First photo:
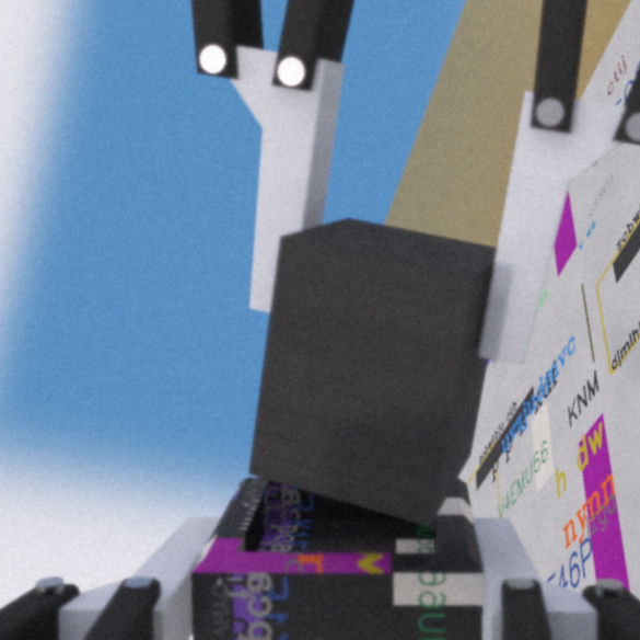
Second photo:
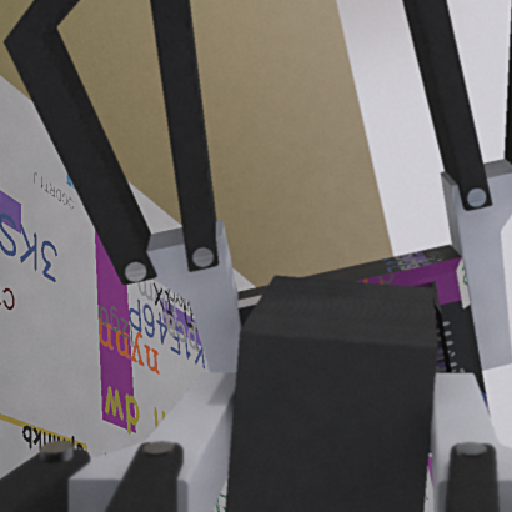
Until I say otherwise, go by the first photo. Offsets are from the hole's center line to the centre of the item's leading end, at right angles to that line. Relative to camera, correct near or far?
Far

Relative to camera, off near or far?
Near

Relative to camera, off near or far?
Near

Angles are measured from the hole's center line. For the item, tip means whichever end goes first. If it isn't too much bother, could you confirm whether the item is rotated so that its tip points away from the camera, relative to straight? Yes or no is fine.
Yes

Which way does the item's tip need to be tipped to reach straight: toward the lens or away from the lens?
Toward the lens, by 5°.

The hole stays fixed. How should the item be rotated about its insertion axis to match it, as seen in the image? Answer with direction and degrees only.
counterclockwise 15 degrees

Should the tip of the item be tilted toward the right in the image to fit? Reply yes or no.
yes

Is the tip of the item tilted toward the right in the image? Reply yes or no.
no

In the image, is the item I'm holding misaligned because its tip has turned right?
No

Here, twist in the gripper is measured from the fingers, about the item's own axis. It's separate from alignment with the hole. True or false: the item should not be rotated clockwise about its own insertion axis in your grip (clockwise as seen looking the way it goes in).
True

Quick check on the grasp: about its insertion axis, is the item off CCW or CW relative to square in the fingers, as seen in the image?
CW

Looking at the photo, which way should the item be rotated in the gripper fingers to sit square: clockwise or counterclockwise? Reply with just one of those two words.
counterclockwise

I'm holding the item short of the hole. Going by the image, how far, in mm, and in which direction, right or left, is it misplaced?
5 mm, right

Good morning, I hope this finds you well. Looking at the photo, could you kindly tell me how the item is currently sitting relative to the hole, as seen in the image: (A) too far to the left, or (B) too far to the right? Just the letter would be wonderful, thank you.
B
